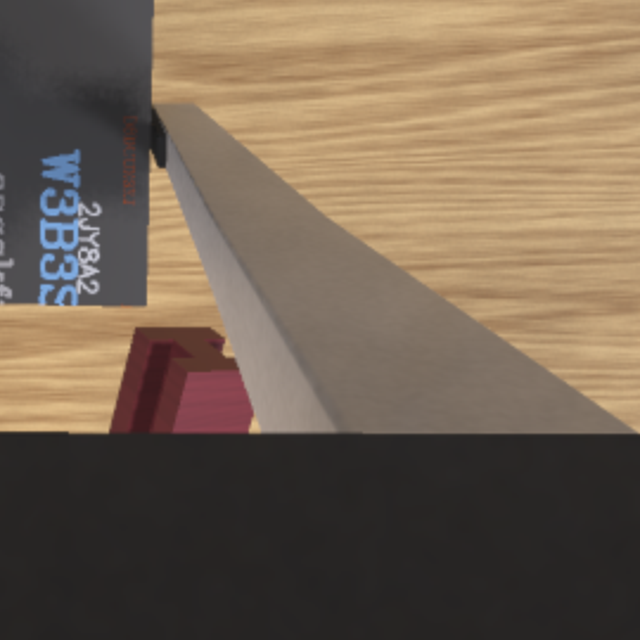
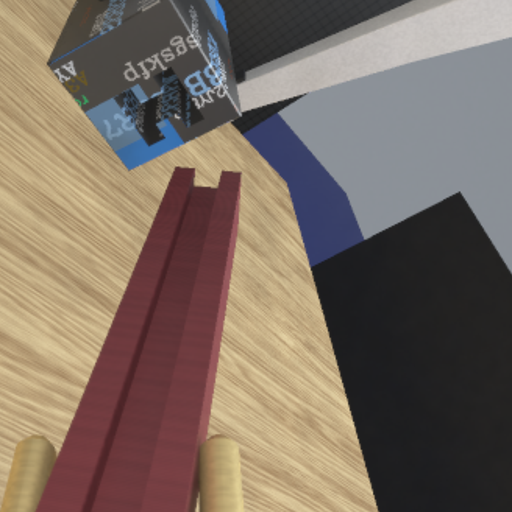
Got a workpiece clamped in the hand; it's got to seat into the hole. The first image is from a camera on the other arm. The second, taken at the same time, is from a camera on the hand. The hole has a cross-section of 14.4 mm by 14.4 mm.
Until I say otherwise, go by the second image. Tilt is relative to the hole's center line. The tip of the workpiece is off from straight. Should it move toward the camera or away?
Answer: toward

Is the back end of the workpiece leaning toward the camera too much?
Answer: Yes

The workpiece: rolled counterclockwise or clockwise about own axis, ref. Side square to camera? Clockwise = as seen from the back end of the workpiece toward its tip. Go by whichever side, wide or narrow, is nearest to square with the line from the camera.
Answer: counterclockwise

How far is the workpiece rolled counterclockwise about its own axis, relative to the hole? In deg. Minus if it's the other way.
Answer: -30

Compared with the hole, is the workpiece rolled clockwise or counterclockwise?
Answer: clockwise

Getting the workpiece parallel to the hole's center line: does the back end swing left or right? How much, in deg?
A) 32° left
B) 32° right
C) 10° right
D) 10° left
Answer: C

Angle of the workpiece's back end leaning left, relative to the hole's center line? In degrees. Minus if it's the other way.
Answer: 10

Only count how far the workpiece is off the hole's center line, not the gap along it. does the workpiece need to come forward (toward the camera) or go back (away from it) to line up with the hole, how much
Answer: forward, 16.7 mm

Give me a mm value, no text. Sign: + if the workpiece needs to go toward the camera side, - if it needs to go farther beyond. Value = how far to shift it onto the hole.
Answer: 16.7

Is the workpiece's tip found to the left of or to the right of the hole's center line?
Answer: right
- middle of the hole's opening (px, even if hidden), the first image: (67, 276)
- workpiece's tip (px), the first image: (199, 348)
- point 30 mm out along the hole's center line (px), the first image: (64, 471)
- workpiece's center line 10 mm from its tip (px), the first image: (183, 409)
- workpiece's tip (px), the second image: (207, 198)
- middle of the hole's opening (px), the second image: (159, 108)
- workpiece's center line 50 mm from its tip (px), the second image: (161, 372)
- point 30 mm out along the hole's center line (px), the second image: (153, 192)
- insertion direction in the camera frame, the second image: [-0.01, -0.53, 0.85]
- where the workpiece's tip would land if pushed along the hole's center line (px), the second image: (205, 171)
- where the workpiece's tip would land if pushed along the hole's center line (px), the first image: (201, 280)

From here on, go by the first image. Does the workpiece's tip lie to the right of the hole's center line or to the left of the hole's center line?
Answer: right

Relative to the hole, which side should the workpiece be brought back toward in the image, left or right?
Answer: Left
